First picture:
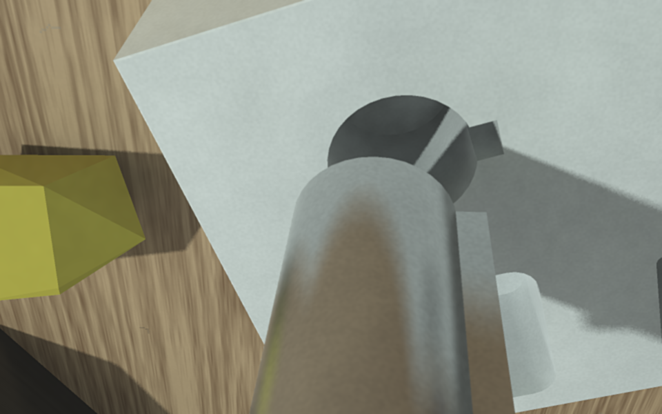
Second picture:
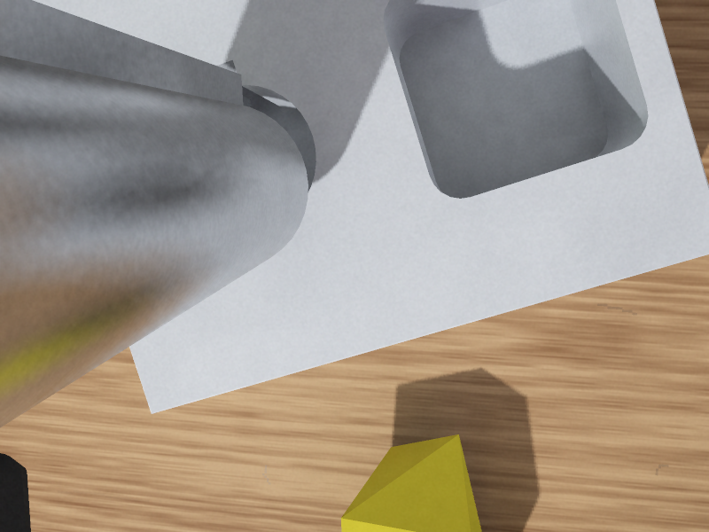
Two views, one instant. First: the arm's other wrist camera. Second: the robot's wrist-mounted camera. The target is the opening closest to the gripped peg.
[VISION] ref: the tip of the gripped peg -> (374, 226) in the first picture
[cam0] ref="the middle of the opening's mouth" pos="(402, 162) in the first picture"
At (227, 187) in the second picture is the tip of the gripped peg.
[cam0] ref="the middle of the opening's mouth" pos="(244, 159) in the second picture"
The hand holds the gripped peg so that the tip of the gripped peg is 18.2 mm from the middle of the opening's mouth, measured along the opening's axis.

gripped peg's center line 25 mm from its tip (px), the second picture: (177, 196)
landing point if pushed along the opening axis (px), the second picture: (255, 189)
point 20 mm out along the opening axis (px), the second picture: (211, 152)
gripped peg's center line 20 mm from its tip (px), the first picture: (369, 303)

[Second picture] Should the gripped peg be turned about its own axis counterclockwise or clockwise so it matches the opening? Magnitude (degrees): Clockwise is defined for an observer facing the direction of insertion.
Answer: 16.0° counterclockwise

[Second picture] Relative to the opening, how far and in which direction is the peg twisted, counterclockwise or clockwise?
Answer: It's twisted 16.0° clockwise.

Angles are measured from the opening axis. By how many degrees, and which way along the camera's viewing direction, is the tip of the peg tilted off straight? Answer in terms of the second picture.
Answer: 1.8° away from the camera

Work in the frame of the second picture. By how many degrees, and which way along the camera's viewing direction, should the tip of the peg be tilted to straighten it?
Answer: 1.8° toward the camera
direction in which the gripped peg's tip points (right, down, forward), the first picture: [0.09, -0.59, 0.80]

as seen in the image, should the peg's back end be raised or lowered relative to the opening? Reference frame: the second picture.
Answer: it should be raised.
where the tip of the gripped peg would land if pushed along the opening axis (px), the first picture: (371, 172)
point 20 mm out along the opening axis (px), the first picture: (409, 222)

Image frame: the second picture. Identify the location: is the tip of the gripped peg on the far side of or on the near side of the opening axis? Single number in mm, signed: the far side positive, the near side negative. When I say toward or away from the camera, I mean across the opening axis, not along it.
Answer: -3.1

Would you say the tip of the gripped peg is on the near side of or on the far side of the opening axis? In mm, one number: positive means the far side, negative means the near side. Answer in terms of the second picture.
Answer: -3.1

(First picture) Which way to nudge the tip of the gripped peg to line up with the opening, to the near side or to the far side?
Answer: near side

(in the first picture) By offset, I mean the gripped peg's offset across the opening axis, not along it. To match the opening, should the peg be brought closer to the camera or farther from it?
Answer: Closer

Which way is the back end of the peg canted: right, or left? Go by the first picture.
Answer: It's canted left.

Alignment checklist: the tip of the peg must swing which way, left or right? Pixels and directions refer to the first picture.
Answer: left
